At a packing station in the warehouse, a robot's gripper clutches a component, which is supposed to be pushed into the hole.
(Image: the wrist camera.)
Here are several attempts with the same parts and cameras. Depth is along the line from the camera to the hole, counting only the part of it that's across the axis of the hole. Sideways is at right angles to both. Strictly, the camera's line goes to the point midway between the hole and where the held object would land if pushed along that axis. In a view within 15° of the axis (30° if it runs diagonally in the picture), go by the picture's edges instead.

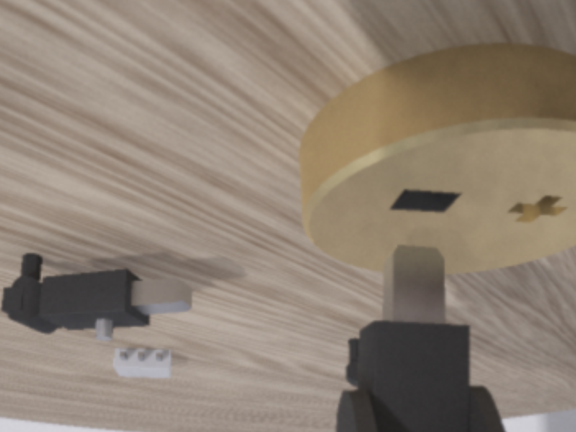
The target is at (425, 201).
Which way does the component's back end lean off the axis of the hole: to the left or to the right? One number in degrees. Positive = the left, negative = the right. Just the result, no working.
5
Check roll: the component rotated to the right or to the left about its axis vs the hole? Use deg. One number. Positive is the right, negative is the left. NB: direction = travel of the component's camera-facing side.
-4
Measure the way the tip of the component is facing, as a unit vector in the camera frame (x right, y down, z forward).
[0.07, -0.96, 0.25]

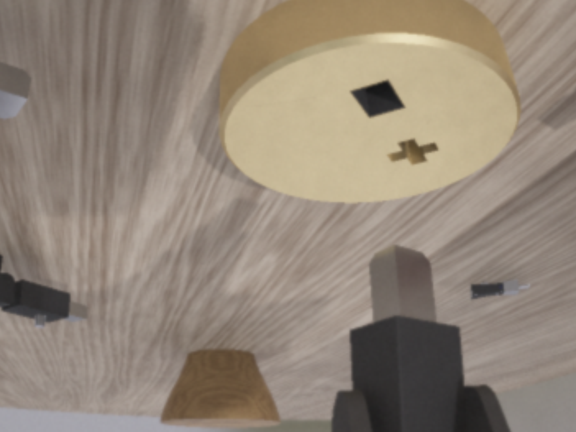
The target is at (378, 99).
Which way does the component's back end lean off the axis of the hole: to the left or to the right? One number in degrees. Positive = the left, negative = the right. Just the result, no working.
0
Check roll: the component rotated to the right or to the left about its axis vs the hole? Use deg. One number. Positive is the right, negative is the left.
-27
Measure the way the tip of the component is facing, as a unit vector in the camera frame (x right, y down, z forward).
[0.01, -0.94, 0.33]

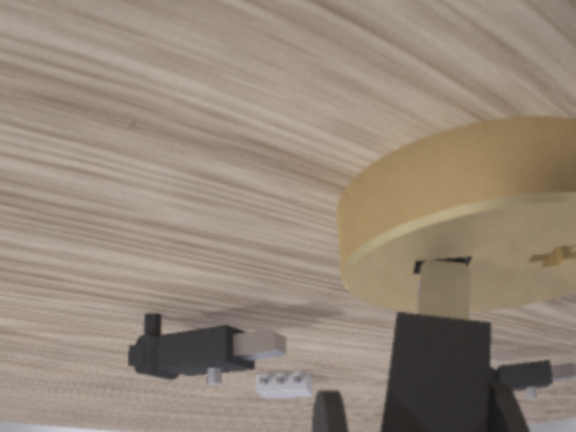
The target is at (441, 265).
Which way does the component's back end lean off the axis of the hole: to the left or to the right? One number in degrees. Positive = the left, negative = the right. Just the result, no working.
8
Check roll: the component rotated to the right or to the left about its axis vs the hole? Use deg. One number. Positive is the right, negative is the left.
1
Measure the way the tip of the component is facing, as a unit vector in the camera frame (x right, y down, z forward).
[0.26, -0.82, 0.52]

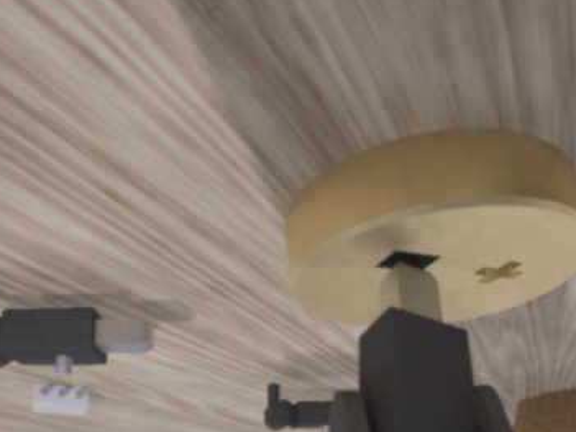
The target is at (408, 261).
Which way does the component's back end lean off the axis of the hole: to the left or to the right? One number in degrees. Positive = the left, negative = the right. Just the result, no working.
2
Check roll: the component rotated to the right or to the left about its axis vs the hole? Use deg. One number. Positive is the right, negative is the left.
2
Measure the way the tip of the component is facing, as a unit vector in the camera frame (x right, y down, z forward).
[0.12, -0.77, 0.63]

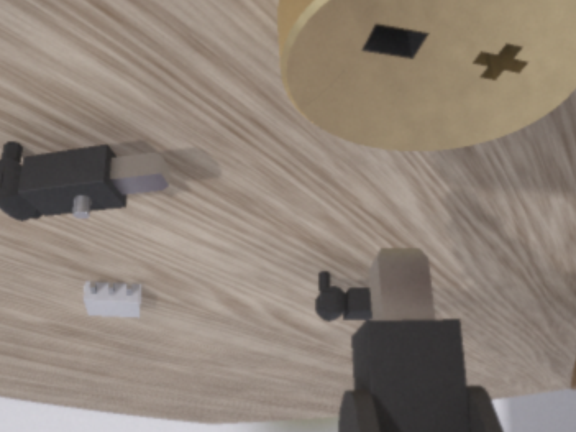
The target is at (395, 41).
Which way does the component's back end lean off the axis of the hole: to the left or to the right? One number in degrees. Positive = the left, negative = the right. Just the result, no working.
-1
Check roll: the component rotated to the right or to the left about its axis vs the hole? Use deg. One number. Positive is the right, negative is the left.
-7
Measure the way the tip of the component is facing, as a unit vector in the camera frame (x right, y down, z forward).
[0.00, -0.94, 0.35]

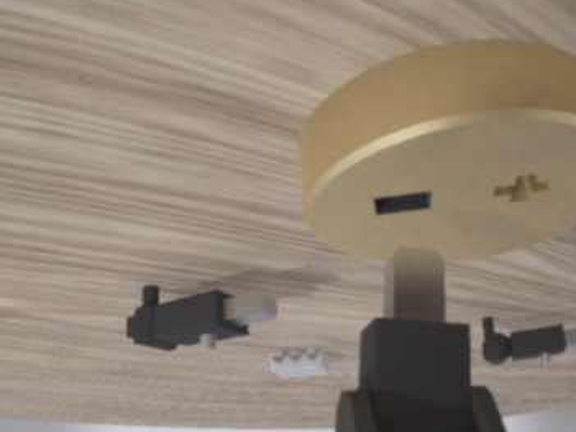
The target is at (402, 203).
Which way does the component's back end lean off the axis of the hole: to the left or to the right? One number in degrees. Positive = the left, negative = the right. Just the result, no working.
6
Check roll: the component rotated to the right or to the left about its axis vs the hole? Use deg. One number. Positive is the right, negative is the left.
18
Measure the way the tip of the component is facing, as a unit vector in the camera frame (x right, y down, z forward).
[0.10, -0.94, 0.32]
